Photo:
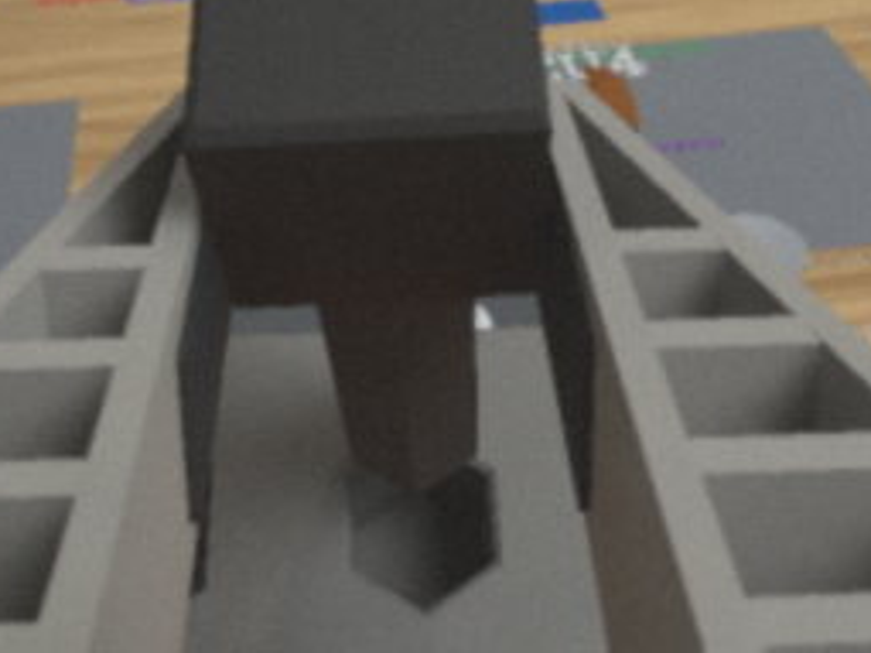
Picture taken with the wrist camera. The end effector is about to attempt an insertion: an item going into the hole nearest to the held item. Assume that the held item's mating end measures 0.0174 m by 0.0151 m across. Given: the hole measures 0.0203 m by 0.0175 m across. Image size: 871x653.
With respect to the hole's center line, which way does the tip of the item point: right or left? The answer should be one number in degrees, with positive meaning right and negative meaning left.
2
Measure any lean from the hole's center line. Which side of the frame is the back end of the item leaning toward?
Left
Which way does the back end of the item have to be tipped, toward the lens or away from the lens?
Away from the lens
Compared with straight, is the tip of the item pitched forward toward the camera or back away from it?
The tip is pitched back away from the camera.
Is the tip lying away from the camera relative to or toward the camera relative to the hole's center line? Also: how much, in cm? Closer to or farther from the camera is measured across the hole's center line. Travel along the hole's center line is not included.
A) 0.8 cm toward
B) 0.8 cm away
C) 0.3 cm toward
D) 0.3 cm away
B
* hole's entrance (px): (421, 517)
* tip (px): (413, 419)
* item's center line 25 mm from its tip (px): (404, 340)
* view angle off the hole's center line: 17°
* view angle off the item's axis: 18°
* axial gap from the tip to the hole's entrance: 1.1 cm
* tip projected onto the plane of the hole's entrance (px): (413, 451)
